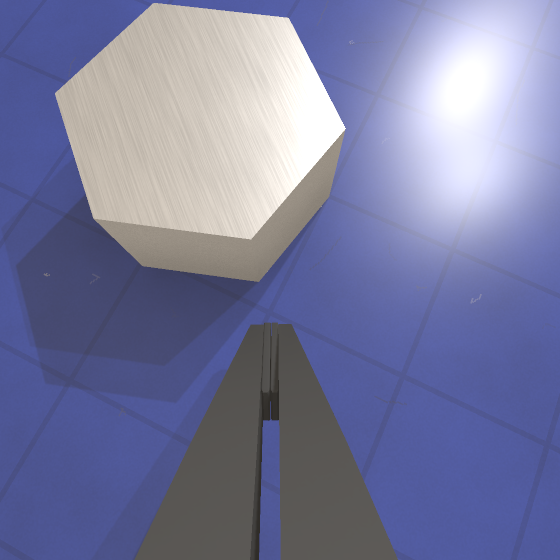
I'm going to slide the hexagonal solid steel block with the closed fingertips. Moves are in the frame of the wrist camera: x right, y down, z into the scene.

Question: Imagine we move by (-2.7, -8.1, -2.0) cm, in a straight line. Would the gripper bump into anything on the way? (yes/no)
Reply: yes

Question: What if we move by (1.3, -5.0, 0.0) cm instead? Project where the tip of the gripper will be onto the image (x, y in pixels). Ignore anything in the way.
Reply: (312, 183)

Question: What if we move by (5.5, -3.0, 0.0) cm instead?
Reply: (438, 243)
